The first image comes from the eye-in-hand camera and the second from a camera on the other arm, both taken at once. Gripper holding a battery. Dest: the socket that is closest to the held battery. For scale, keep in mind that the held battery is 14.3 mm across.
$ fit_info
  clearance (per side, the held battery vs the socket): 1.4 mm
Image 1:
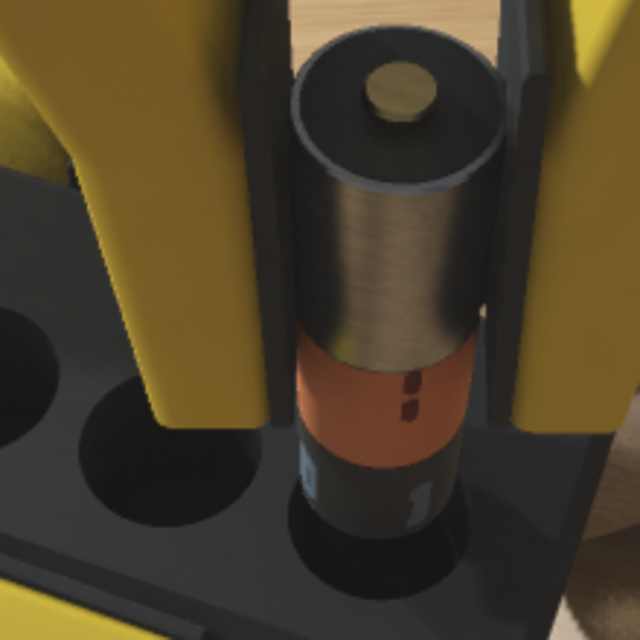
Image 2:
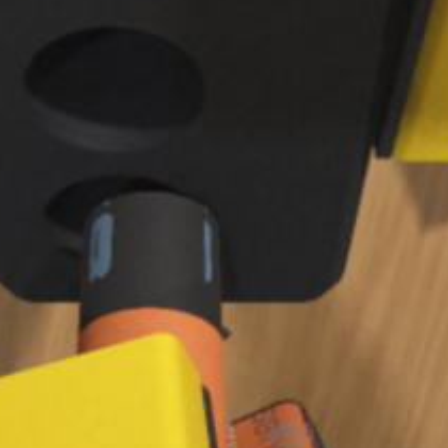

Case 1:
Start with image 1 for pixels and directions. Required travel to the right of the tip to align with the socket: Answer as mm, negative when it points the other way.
0.5

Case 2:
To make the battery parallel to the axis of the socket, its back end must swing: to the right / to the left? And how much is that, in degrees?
0°

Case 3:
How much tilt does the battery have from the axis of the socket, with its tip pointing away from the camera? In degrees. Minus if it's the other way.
0

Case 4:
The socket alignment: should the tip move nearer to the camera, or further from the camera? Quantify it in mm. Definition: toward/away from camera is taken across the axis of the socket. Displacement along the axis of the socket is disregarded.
3.6 mm nearer

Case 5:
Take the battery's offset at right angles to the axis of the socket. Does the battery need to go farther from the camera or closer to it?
Closer to the camera, by 3.6 mm.
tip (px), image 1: (377, 471)
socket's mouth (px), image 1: (380, 515)
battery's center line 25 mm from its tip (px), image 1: (387, 321)
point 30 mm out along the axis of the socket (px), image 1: (392, 337)
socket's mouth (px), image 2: (121, 224)
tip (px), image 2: (151, 229)
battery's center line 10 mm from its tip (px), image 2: (150, 311)
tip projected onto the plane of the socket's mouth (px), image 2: (151, 216)
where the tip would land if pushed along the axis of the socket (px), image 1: (377, 480)
